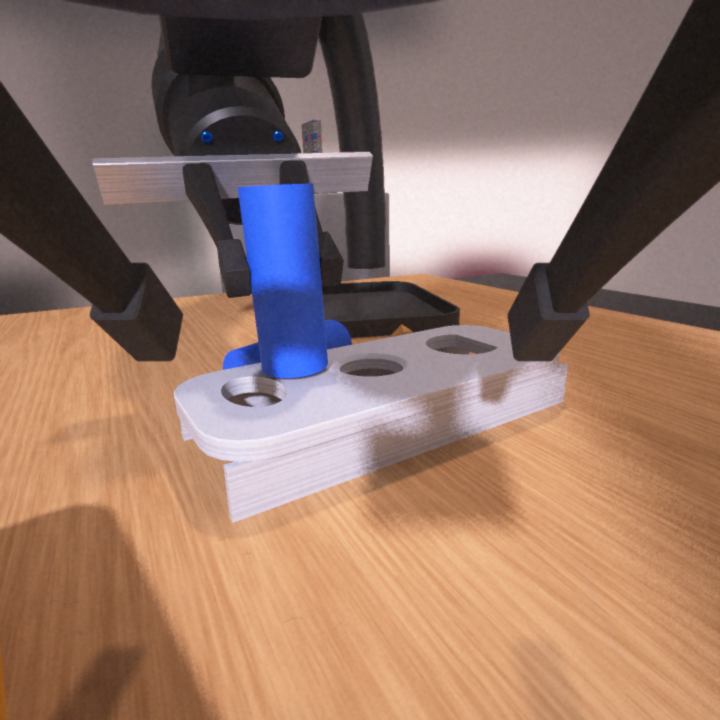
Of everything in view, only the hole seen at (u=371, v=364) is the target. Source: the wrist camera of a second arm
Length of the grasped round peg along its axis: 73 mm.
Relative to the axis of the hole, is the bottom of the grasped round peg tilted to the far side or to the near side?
Far side
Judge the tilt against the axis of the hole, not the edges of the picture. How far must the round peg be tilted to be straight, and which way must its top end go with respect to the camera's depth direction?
2 degrees, top end away from the camera
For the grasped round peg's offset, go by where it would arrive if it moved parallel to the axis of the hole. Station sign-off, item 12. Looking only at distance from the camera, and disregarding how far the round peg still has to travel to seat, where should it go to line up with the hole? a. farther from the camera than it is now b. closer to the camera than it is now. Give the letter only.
a
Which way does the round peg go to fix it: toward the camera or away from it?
Away from the camera, 5 mm.
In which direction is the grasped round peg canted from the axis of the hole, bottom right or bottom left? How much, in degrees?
Right, 2°
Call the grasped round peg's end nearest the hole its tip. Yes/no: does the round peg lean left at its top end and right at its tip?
yes
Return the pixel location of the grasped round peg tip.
x=295, y=365
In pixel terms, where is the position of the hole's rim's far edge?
x=368, y=354
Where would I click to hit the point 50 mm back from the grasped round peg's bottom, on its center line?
x=282, y=247
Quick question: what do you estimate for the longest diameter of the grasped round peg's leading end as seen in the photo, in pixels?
66 px
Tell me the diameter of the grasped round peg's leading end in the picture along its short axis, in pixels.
22 px
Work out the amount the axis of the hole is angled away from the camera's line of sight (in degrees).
71°
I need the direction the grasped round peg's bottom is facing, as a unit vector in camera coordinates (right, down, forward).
[0.05, 0.94, 0.33]
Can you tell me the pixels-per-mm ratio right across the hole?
2.2
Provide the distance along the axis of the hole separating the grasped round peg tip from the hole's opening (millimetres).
3 mm
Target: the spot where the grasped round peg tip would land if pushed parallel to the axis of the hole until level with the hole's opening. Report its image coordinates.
x=295, y=371
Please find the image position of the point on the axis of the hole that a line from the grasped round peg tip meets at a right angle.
x=371, y=358
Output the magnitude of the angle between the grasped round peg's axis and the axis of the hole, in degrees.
2°
